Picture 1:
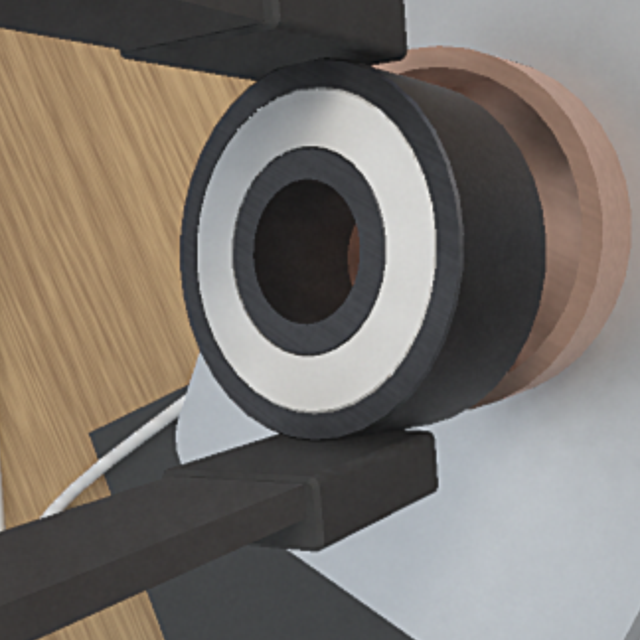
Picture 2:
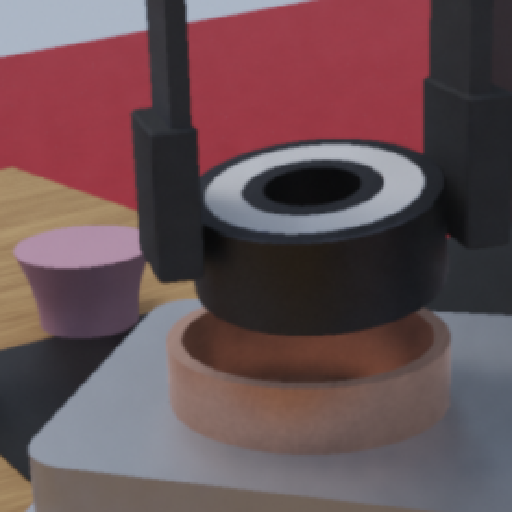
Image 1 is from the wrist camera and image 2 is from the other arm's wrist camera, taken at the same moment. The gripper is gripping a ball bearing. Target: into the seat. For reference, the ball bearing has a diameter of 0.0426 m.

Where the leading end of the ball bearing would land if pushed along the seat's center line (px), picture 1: (435, 254)
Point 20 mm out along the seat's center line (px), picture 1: (347, 237)
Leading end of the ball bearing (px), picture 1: (397, 257)
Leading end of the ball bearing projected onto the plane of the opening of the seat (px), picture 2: (319, 330)
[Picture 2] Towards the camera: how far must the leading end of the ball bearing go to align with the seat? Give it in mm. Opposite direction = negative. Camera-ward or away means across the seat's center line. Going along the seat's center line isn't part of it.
2
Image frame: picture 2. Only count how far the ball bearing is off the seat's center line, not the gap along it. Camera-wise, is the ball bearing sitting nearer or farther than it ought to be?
farther
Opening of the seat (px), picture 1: (428, 233)
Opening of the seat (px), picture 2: (305, 334)
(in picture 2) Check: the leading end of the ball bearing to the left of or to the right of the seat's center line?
Right
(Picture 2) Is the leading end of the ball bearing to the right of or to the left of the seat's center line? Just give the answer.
Right
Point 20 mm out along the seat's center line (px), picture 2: (302, 225)
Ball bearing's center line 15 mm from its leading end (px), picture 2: (312, 196)
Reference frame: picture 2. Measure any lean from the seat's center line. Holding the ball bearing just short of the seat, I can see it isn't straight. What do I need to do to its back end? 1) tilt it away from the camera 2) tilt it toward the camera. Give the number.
1
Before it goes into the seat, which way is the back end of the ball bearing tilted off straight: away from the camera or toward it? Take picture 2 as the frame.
The back end is tilted 9° toward the camera.
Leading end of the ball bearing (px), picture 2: (318, 275)
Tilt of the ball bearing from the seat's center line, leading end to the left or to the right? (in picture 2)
Right
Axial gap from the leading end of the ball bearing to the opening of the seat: 10 mm
